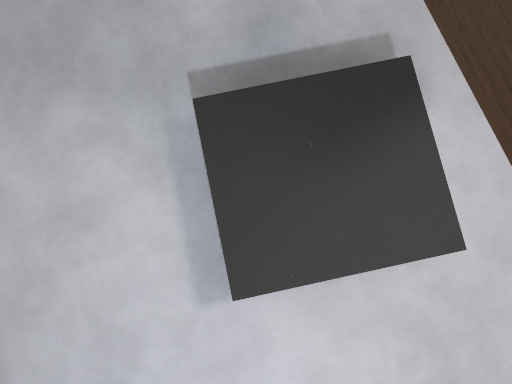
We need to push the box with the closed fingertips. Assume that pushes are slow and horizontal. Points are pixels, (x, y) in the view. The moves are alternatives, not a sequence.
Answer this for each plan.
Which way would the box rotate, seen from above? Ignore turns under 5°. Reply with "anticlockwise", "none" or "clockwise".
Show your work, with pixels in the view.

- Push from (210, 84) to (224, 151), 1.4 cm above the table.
Center of mass: (320, 178)
Looking along the push, its line passes 7.6 cm right of the center of mass.
Pushing on the right turns it counterclockwise.
Answer: anticlockwise

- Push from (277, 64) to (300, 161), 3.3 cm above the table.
Center of mass: (320, 178)
Looking along the push, its line passes 1.5 cm right of the center of mass.
Pushing on the right turns it counterclockwise.
Answer: anticlockwise

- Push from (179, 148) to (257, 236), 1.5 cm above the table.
Center of mass: (320, 178)
Looking along the push, its line passes 7.3 cm right of the center of mass.
Pushing on the right turns it counterclockwise.
Answer: anticlockwise

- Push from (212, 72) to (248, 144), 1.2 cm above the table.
Center of mass: (320, 178)
Looking along the push, its line passes 4.1 cm right of the center of mass.
Pushing on the right turns it counterclockwise.
Answer: anticlockwise

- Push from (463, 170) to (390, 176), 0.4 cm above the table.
Center of mass: (320, 178)
Looking along the push, its line passes 0.2 cm right of the center of mass.
That leaves almost no lever to turn it.
Answer: none

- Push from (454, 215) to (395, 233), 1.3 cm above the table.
Center of mass: (320, 178)
Looking along the push, its line passes 6.4 cm left of the center of mass.
Pushing on the left turns it clockwise.
Answer: clockwise

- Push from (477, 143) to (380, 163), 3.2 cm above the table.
Center of mass: (320, 178)
Looking along the push, its line passes 0.1 cm right of the center of mass.
That leaves almost no lever to turn it.
Answer: none

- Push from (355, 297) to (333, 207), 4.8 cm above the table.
Center of mass: (320, 178)
The line of the push goes through the center of mass.
That leaves almost no lever to turn it.
Answer: none
